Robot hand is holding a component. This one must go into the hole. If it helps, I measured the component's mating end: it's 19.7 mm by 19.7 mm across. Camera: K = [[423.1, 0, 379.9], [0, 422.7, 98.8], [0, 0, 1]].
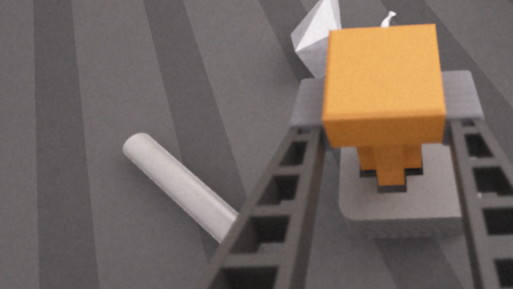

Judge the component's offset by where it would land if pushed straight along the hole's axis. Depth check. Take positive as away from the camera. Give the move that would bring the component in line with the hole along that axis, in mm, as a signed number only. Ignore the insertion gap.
-0.8
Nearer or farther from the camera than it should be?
farther
